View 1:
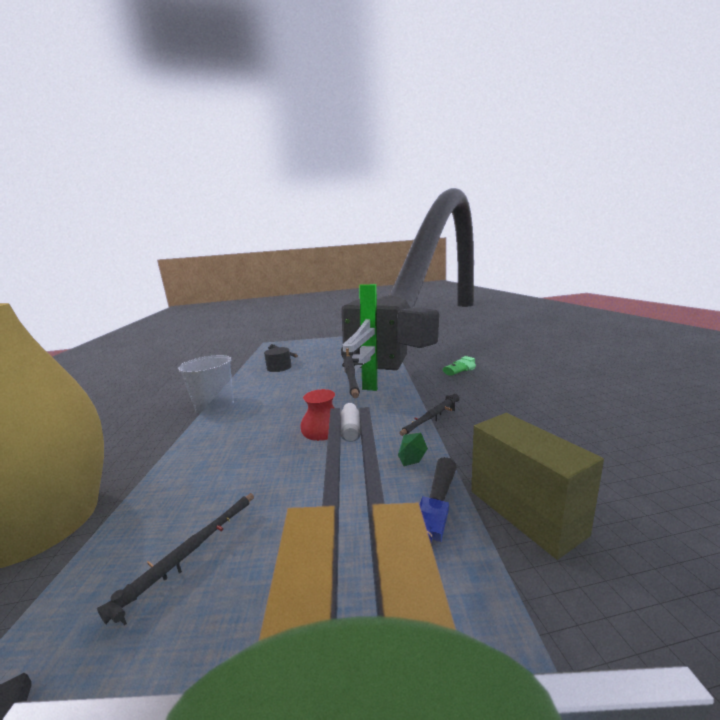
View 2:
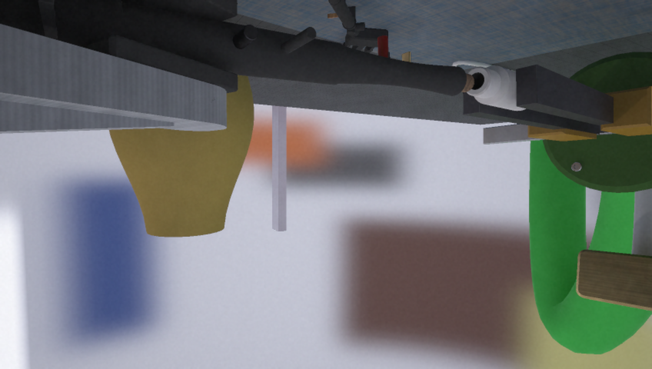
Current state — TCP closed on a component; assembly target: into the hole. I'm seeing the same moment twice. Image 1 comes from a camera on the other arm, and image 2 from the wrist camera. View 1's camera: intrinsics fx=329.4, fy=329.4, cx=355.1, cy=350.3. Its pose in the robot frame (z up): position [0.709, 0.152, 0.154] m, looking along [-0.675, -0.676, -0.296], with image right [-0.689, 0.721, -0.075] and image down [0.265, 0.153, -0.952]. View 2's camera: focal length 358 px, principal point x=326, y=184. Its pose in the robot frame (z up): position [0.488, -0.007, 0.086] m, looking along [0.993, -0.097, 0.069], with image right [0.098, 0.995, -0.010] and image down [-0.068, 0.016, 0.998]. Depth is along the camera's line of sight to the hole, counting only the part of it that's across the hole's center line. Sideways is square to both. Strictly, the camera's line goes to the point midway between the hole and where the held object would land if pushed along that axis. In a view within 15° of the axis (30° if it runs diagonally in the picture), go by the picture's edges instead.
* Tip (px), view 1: x=355, y=395
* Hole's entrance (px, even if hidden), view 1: x=349, y=408
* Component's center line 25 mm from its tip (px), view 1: x=351, y=378
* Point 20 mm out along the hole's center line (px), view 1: x=349, y=394
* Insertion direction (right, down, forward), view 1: [0.03, 0.29, -0.96]
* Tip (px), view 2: x=466, y=83
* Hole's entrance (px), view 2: x=476, y=81
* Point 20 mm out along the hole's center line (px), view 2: x=432, y=68
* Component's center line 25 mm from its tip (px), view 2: x=393, y=72
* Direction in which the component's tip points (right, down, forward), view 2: [0.82, -0.08, 0.57]
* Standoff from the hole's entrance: 12 mm
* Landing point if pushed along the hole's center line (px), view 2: x=490, y=89
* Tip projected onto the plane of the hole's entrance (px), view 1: x=356, y=403
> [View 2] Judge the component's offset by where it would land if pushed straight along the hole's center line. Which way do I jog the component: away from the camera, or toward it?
away
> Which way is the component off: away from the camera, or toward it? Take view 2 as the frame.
toward
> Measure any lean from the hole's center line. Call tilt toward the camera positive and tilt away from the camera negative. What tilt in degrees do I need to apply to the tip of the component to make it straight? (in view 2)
-2°
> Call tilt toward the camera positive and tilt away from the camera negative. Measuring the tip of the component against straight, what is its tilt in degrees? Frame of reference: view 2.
+2°
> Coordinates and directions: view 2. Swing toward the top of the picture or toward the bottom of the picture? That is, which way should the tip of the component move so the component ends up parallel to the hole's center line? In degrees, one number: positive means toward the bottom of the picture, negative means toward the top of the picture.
4
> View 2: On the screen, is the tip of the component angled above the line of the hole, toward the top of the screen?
Yes
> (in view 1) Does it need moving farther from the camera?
Yes.
